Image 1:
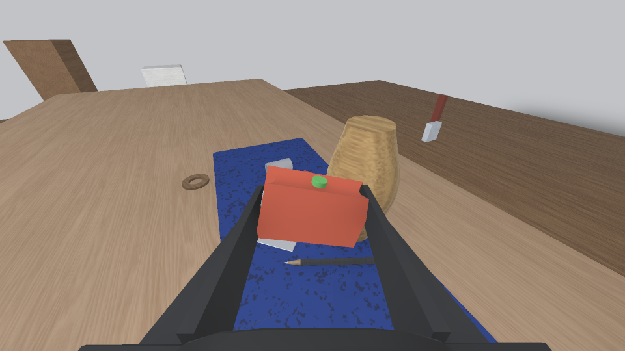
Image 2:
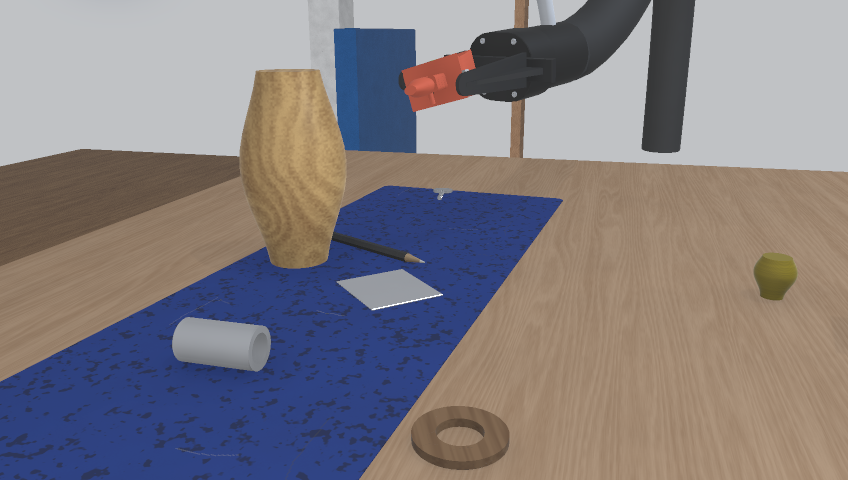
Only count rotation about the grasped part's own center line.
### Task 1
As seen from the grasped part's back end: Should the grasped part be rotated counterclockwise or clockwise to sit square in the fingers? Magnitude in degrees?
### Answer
15° counterclockwise
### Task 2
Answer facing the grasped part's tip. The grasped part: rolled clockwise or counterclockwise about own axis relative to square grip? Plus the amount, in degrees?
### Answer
15° counterclockwise
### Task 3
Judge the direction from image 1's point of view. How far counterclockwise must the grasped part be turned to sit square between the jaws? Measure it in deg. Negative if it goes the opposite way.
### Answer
15
